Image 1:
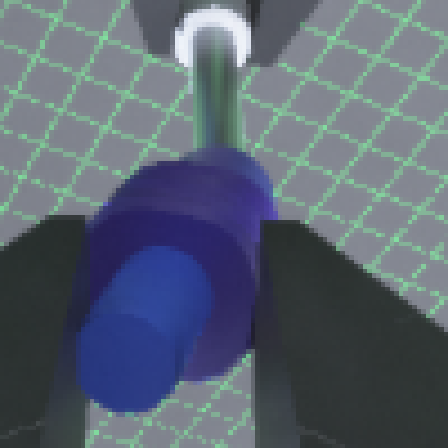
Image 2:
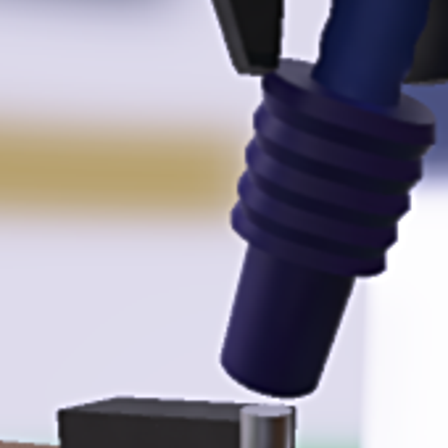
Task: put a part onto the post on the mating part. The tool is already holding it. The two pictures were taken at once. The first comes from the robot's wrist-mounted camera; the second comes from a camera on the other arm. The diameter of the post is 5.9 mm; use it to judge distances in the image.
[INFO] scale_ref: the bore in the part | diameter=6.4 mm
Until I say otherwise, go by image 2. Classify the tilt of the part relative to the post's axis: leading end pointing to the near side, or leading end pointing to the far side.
Far side

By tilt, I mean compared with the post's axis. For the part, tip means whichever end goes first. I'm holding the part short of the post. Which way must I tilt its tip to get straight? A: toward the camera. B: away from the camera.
A

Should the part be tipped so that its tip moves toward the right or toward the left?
Its tip should move toward the right.

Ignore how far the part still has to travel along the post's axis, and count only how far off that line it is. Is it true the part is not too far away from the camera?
No

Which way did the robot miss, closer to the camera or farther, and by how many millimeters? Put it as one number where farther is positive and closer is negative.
+0.9 mm
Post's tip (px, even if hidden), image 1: (221, 168)
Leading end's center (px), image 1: (219, 198)
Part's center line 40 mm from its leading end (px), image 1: (133, 346)
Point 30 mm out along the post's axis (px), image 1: (234, 366)
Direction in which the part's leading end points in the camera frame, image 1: [0.23, -0.16, 0.96]
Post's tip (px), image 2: (266, 409)
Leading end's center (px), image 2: (269, 370)
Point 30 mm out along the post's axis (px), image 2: (273, 115)
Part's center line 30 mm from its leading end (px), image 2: (357, 80)
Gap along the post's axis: 4.3 mm
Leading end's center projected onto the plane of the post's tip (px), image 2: (268, 408)
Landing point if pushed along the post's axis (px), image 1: (218, 174)
